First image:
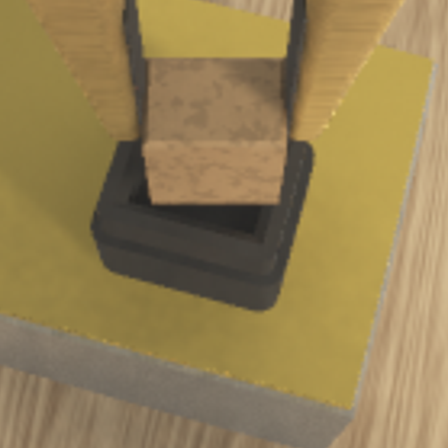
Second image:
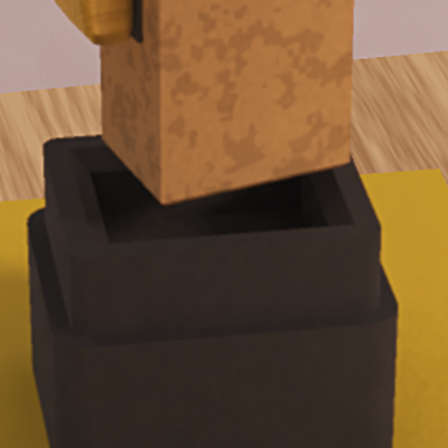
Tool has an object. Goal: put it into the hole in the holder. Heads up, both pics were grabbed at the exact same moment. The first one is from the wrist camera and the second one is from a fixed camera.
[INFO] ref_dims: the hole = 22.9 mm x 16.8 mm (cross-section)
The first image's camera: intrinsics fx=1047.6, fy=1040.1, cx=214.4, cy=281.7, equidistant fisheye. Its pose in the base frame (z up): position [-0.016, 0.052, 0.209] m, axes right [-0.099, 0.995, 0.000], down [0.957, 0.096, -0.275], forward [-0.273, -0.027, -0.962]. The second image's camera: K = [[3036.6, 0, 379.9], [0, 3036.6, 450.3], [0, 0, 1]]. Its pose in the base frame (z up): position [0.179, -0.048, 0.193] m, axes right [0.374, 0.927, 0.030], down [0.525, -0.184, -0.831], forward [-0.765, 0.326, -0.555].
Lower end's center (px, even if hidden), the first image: (214, 163)
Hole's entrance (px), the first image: (203, 171)
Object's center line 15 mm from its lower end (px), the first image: (214, 127)
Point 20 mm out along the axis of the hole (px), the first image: (202, 123)
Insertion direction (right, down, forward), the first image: [0.00, 0.27, 0.96]
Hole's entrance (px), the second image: (208, 185)
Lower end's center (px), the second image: (225, 156)
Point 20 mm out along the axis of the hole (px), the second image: (208, 11)
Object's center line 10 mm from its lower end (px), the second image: (225, 69)
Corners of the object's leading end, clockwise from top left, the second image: (111, 146), (281, 110), (339, 166), (165, 205)
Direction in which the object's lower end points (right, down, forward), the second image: [-0.03, 0.83, 0.56]
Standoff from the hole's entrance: 2.9 mm
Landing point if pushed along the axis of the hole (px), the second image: (225, 181)
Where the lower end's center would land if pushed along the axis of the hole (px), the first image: (214, 169)
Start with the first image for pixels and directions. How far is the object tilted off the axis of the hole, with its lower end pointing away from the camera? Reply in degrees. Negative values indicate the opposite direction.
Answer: 0
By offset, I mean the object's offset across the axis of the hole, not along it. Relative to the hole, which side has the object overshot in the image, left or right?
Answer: Right
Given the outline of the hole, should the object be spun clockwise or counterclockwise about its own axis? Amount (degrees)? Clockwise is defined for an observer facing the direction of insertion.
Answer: 16° clockwise
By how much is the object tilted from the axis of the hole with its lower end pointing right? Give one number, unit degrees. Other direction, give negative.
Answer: 0
